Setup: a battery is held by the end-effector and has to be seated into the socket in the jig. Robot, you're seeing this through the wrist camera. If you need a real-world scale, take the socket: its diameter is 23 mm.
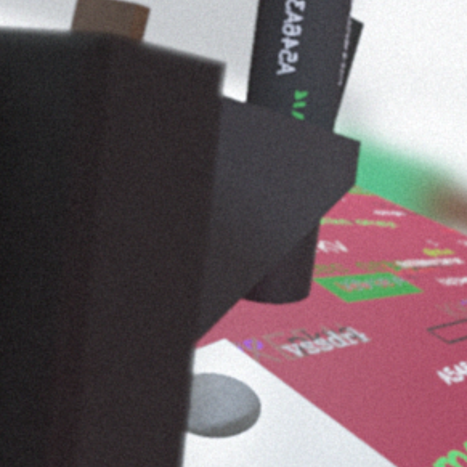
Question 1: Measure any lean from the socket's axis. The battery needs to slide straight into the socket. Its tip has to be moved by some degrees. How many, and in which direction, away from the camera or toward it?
6 degrees, away from the camera.

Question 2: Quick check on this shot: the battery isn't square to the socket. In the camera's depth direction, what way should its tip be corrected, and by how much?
Away from the camera, 6°

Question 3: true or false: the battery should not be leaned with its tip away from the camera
false

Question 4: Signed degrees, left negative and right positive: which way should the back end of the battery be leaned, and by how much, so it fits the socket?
+5°

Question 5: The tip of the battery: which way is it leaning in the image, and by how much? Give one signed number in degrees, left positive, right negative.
-5°

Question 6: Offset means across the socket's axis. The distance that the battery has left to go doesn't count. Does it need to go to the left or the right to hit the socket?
left

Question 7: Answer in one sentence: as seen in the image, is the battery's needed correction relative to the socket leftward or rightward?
Its needed correction is leftward.

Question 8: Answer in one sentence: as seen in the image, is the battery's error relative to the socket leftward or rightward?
Its error is rightward.

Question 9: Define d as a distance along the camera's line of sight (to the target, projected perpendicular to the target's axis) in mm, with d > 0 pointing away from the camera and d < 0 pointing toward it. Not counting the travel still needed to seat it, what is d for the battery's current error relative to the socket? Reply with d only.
4

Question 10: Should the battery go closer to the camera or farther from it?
Closer

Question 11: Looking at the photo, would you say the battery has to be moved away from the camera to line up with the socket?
No
